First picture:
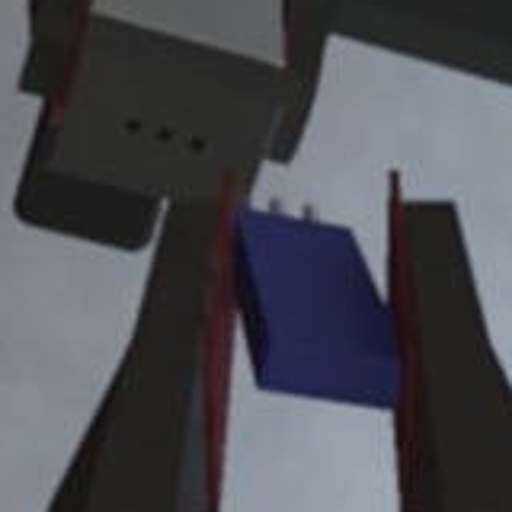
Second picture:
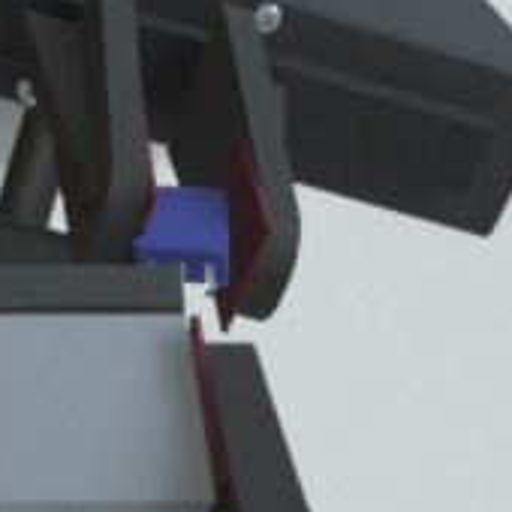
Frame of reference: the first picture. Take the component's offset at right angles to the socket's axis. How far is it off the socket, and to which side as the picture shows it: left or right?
11.7 mm to the right
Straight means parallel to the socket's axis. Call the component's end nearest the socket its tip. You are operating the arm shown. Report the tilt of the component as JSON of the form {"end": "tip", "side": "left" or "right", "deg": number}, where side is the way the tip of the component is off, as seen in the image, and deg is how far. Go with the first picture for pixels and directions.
{"end": "tip", "side": "left", "deg": 6.6}
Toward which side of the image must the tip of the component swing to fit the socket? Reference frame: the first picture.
Right
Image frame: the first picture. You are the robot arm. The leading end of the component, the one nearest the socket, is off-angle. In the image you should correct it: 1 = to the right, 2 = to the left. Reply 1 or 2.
1
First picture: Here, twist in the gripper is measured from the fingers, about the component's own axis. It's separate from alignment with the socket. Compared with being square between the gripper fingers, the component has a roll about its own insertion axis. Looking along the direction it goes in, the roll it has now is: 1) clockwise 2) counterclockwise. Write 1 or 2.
1
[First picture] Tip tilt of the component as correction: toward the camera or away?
As correction, the tip should be tilted 6.0° toward the camera.
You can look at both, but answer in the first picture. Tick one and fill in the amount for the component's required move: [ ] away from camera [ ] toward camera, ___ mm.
Toward camera, 2.1 mm
